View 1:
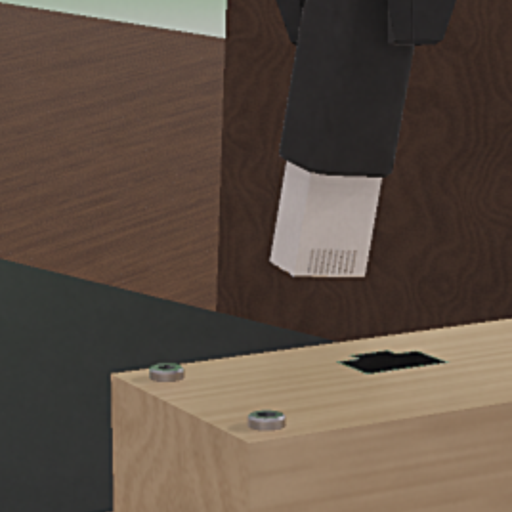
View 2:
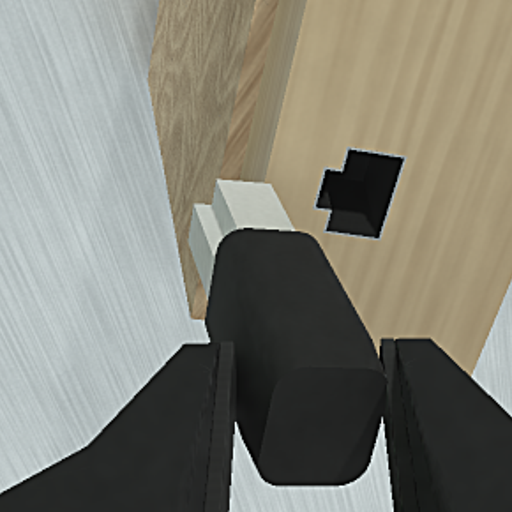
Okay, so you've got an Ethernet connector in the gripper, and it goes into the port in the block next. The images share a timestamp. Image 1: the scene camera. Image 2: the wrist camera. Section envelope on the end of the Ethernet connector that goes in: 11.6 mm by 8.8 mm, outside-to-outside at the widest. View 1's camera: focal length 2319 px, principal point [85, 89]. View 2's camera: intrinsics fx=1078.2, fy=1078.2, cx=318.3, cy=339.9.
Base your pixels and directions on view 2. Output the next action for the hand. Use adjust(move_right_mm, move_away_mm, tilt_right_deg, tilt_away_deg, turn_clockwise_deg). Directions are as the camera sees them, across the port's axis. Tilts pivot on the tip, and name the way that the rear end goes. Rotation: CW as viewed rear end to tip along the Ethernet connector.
adjust(16.5, 5.2, -9, 4, 1)
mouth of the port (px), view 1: [392, 362]
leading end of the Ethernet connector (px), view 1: [317, 270]
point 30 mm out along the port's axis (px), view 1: [391, 141]
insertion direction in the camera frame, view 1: [0.02, 0.99, 0.13]
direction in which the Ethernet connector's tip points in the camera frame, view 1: [-0.15, 0.97, 0.18]
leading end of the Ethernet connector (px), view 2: [235, 224]
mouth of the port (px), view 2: [364, 195]
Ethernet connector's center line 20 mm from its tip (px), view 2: [271, 308]
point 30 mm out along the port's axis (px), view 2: [403, 337]
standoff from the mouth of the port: 9.6 mm
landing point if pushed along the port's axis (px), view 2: [231, 184]
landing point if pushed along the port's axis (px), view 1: [317, 337]

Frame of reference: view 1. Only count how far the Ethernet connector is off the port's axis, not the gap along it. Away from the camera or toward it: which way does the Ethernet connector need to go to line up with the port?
toward
